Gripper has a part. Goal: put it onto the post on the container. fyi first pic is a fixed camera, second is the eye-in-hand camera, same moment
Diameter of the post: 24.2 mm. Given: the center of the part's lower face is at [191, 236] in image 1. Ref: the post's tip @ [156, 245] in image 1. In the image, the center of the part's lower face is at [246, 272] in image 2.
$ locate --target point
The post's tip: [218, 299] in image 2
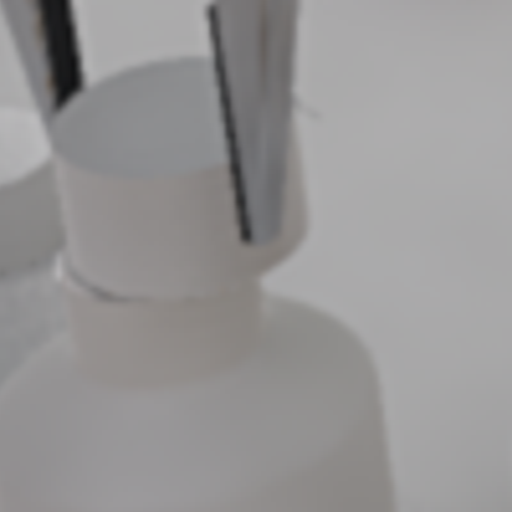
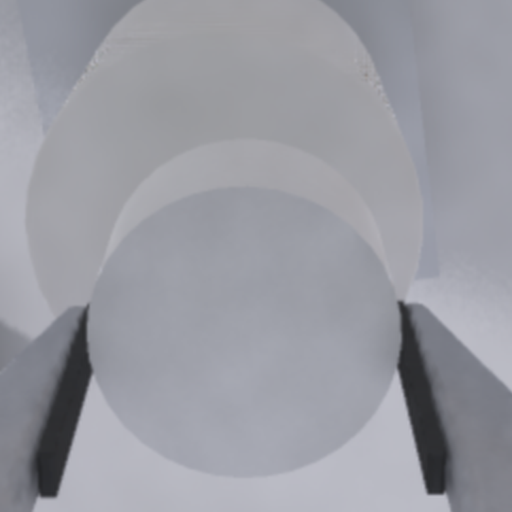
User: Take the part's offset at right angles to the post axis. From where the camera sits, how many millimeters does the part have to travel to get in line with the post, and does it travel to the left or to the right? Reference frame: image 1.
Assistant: 4 mm, to the left
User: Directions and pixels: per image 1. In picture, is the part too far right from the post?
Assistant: Yes
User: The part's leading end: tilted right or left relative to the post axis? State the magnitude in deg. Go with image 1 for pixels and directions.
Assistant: 0.0 degrees
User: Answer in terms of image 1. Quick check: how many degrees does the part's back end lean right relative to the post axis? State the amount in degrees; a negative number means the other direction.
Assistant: 0.0
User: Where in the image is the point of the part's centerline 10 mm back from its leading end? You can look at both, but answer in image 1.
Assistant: [181, 168]
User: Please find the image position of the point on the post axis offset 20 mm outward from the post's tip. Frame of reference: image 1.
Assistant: [134, 107]
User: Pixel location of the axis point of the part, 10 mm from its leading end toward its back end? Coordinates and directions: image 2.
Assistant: [244, 307]
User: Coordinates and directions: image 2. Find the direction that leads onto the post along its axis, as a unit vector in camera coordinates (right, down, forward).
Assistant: [0.01, -0.29, 0.96]
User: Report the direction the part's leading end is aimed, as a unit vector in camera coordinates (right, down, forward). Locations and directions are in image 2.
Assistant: [0.01, -0.29, 0.96]
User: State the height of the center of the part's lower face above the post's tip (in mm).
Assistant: 1
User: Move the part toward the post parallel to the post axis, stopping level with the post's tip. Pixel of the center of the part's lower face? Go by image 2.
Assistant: [246, 270]
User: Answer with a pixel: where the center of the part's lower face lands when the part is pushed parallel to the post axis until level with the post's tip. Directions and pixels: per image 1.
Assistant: [192, 240]
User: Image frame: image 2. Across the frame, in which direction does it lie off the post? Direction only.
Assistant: right
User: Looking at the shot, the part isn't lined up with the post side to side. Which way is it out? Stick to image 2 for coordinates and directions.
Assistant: Right
